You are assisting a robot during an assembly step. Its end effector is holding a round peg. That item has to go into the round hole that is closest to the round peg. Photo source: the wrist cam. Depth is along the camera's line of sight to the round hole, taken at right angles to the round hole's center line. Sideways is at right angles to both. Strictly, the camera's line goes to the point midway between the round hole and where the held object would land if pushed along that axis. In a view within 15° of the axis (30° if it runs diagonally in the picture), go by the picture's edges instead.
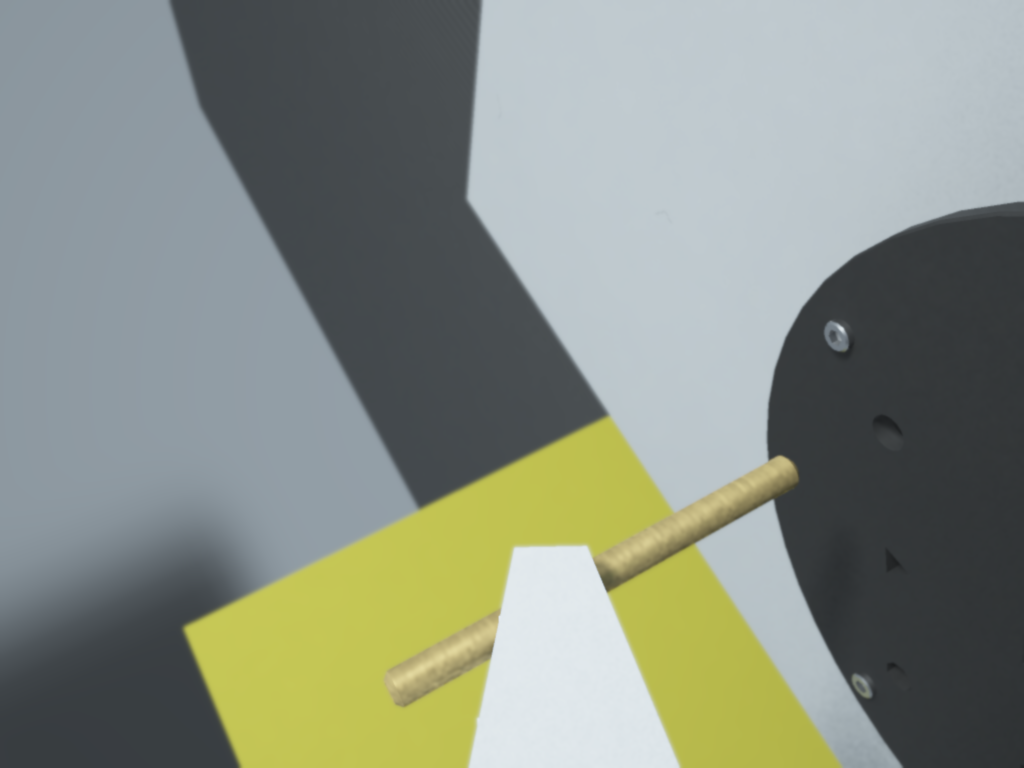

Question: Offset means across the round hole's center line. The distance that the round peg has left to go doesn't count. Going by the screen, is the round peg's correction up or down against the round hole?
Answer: The correction is down on the screen.
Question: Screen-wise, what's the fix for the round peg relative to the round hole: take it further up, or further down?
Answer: Take it further down on the screen.
